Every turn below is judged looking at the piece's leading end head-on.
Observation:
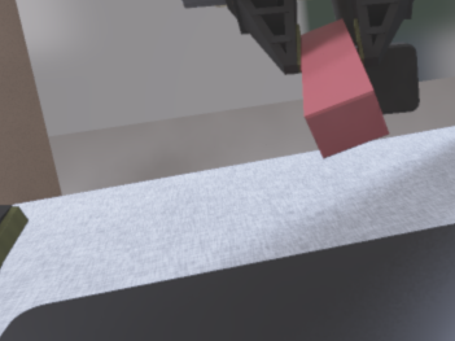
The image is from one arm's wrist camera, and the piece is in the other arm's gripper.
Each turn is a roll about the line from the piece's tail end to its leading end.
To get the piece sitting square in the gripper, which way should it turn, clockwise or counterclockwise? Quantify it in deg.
clockwise, 15.9°
